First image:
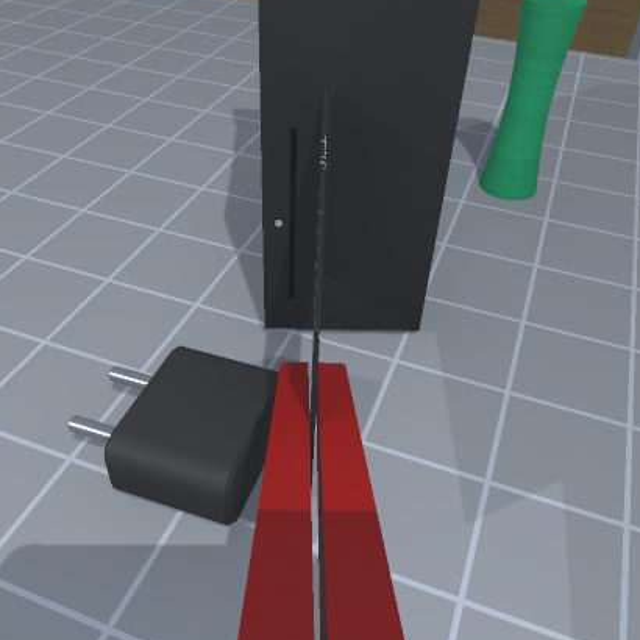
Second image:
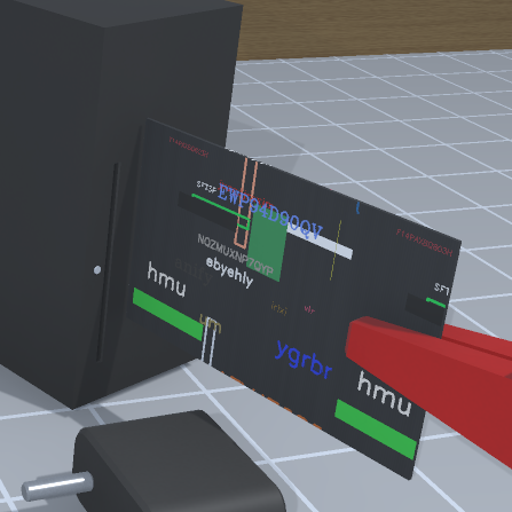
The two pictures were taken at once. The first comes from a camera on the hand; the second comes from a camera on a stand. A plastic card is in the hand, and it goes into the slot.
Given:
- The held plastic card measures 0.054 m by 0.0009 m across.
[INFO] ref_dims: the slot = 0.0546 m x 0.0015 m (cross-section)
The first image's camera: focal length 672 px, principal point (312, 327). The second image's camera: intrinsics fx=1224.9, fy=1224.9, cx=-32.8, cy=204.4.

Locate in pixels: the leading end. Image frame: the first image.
(321, 190)
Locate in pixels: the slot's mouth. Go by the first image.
(293, 223)
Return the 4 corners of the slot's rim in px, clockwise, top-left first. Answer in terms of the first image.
(291, 132), (297, 132), (294, 298), (289, 298)
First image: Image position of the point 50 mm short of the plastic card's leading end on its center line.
(316, 311)
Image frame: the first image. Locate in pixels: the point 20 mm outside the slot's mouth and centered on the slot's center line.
(292, 266)
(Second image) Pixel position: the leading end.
(136, 220)
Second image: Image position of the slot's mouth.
(108, 266)
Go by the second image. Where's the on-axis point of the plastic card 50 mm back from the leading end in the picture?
(292, 296)
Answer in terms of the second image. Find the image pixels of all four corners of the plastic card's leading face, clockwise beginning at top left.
(144, 123), (147, 122), (128, 311), (125, 312)
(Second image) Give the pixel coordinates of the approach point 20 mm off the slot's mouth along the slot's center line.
(166, 295)
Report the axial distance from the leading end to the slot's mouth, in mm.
1 mm
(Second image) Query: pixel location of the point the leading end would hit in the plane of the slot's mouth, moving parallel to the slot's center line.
(132, 218)
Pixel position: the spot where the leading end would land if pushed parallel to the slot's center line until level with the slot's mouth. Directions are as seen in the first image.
(321, 187)
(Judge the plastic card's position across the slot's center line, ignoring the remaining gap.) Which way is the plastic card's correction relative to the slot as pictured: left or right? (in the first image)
Left
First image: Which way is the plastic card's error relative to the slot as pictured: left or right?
Right
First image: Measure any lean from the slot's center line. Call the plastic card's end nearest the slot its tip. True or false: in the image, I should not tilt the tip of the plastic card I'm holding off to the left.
False
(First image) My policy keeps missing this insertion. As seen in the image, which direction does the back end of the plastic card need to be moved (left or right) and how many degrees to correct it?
Right, 3 degrees
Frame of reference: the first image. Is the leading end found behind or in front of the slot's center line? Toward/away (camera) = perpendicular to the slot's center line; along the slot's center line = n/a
In front
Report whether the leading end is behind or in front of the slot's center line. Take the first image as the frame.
In front
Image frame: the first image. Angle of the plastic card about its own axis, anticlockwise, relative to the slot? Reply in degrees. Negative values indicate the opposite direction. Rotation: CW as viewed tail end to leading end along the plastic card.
0
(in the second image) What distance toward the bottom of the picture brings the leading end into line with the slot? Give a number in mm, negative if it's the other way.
13
